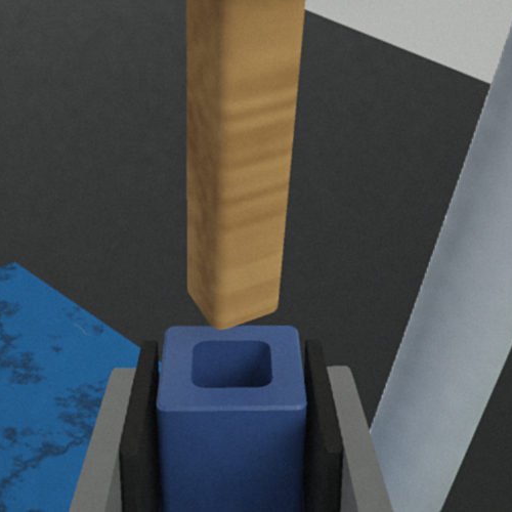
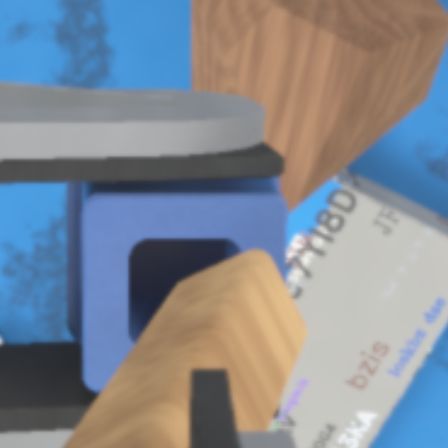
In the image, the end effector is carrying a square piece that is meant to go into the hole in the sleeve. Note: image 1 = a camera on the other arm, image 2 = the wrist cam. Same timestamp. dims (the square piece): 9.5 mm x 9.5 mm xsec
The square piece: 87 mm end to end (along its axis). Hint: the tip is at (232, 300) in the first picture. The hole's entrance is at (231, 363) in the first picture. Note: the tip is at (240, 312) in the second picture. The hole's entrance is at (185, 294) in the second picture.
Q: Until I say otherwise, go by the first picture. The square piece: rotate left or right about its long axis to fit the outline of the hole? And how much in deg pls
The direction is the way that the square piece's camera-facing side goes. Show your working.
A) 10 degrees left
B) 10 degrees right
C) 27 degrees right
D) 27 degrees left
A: Across its tip, its midline runs from (203, 310) to (259, 290)
Matched to the hole, that would run from (200, 299) to (263, 300)
So it's rolled about 27° right
Answer: D
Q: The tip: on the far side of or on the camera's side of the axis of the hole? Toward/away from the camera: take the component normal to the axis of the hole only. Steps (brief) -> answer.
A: The first picture: tip at (232, 300), hole at (231, 363)
The second picture: tip at (240, 312), hole at (185, 294)
Let g be the gap along the axis, d the offset away from the first picture's camera, and s the offset to the right in the first picture
s ≈ 0.0 mm
In the first picture it looks 8.1 mm out along the axis: 0.81 g + 0.58 d = 8.1
In the second picture it looks 4.2 mm across the axis (right is positive): 0.97 d - 0.25 s = 4.2
Solving: g = 6.9 mm, d = 4.3 mm
Answer: Far side
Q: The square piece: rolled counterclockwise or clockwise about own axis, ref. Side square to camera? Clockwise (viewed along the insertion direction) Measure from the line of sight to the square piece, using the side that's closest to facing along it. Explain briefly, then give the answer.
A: Across its tip, its midline runs from (203, 310) to (259, 290)
Square to the camera, that would run from (200, 299) to (263, 301)
So it's rolled about 29° counterclockwise
Answer: Counterclockwise
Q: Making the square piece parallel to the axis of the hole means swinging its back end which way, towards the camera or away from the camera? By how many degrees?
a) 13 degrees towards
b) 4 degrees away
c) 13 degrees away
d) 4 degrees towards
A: c
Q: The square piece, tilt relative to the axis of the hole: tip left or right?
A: Left
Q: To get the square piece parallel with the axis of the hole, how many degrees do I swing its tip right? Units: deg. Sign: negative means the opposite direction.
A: +2
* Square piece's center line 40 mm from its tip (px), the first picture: (244, 16)
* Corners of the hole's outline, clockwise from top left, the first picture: (193, 340), (270, 340), (273, 387), (190, 388)
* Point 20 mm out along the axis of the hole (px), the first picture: (231, 224)
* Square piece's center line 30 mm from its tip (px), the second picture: (181, 419)
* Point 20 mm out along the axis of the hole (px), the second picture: (200, 350)
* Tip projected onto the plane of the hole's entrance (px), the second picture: (234, 294)
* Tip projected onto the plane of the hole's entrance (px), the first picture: (232, 343)
